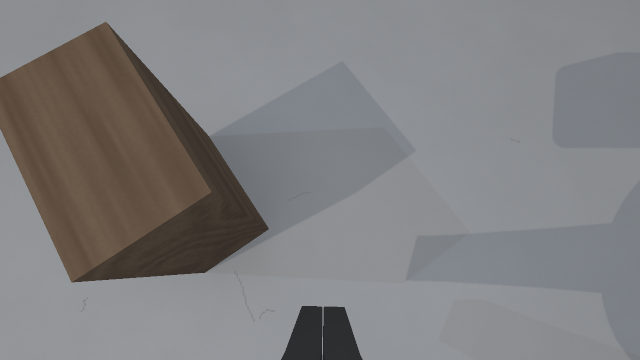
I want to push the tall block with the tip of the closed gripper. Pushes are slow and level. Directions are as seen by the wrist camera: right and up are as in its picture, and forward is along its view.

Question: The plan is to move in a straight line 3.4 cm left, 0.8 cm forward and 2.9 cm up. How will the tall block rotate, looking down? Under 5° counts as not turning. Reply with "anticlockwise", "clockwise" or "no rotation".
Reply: no rotation
